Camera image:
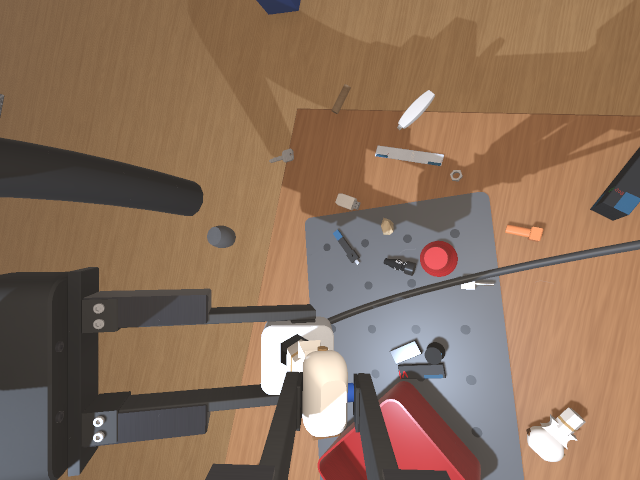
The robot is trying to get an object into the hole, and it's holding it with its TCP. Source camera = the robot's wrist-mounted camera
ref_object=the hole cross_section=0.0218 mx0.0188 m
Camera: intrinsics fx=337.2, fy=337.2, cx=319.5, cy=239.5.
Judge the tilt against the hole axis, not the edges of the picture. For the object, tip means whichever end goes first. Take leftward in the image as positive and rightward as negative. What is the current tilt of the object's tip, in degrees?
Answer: 13°
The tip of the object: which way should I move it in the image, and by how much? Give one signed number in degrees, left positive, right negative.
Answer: -13°
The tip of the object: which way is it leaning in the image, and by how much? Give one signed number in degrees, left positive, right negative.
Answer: 13°
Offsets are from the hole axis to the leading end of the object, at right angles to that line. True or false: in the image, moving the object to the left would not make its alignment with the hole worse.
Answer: True
